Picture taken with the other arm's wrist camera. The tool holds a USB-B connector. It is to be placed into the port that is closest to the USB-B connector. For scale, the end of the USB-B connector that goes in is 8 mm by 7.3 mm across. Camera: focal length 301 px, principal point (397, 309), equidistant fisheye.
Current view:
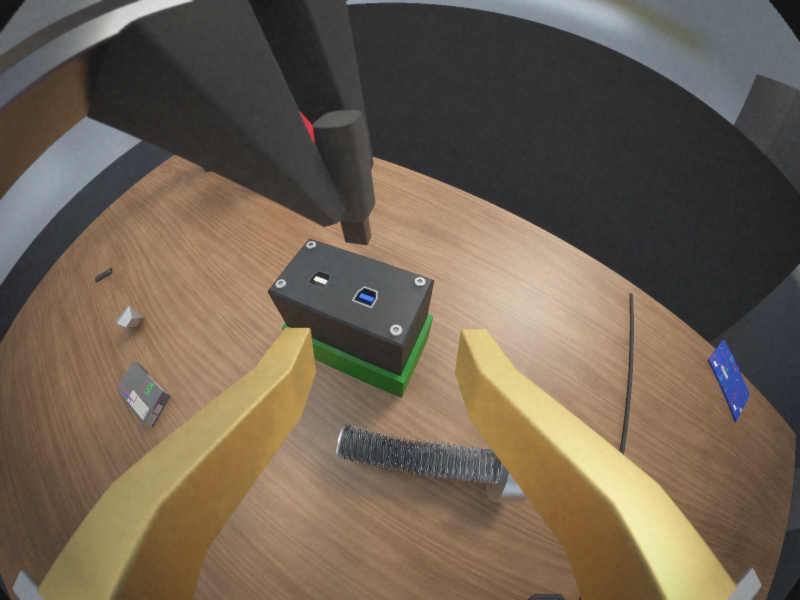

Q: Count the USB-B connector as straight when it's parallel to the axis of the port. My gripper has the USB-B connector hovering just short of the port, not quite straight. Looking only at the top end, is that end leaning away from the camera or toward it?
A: Away from the camera.
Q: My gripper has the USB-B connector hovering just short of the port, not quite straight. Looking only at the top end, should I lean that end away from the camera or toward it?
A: Toward the camera.
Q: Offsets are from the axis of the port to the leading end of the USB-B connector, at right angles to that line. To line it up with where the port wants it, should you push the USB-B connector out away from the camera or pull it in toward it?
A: Push out
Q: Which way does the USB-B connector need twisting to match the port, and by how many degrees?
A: Clockwise, 8°
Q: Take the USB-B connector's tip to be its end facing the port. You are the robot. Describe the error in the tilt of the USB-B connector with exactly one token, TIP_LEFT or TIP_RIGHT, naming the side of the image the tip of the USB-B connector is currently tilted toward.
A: TIP_RIGHT
